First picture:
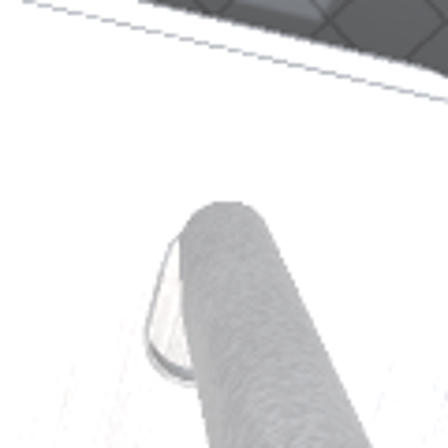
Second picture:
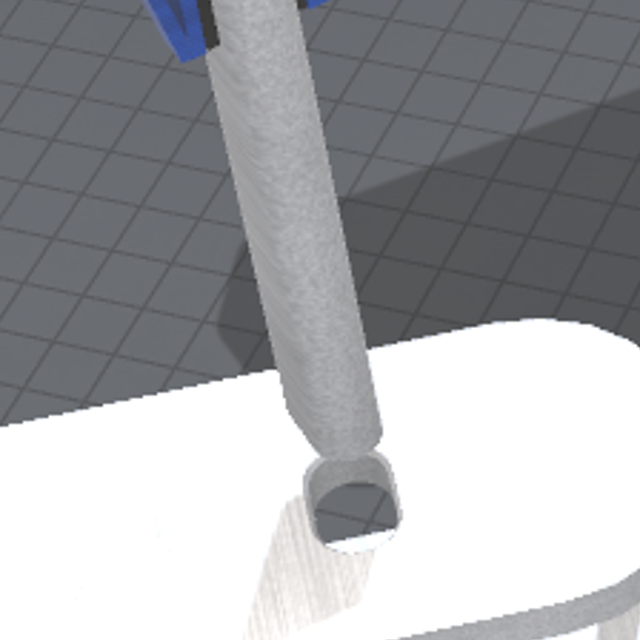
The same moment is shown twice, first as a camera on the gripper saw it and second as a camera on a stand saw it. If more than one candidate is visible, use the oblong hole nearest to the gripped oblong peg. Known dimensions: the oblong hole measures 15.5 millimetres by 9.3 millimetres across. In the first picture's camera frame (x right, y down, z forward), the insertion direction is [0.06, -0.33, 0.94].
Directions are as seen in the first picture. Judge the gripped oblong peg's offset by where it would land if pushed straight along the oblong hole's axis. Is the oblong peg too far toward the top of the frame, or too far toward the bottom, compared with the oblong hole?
Too far toward the top
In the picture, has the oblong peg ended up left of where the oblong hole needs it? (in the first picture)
No
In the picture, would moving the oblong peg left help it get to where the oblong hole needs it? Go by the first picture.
Yes
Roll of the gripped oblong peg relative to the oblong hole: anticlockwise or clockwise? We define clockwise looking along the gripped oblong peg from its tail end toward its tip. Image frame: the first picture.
anticlockwise
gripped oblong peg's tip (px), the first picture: (226, 279)
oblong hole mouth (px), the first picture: (207, 305)
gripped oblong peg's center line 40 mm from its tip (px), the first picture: (268, 409)
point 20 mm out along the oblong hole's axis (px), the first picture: (222, 361)
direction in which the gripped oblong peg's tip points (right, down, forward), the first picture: [0.06, -0.33, 0.94]
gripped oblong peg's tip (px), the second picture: (334, 419)
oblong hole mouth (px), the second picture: (352, 498)
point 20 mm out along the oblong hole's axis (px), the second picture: (325, 377)
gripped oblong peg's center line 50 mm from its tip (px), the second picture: (263, 89)
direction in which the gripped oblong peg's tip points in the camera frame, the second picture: [0.08, 0.67, 0.74]
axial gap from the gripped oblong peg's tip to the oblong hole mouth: 8.6 mm
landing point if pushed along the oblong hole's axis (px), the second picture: (345, 470)
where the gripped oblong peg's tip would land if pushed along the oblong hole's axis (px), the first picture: (219, 258)
